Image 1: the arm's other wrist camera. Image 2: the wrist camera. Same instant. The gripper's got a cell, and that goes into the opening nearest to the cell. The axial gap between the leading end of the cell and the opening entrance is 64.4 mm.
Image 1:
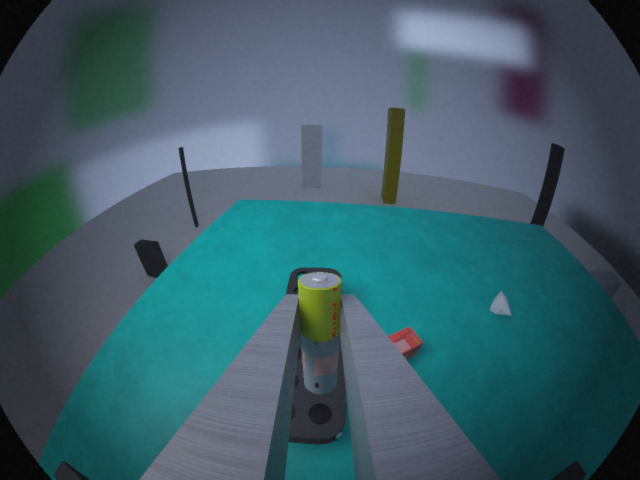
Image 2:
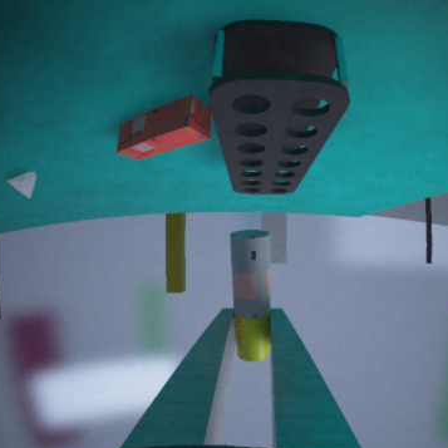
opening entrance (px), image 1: (320, 413)
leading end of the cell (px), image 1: (320, 382)
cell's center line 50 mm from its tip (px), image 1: (319, 310)
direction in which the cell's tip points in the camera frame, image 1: [0.01, 0.97, 0.23]
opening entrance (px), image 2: (251, 105)
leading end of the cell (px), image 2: (250, 233)
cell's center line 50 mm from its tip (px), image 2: (252, 328)
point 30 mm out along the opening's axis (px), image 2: (250, 159)
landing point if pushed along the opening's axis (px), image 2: (251, 108)
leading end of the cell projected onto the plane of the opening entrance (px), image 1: (320, 410)
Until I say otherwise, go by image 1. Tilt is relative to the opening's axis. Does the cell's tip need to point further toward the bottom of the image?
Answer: No
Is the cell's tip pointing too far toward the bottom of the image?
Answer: Yes
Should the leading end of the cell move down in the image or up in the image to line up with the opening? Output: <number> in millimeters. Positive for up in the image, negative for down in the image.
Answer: -3
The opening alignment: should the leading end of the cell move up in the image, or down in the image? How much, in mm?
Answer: down, 3 mm
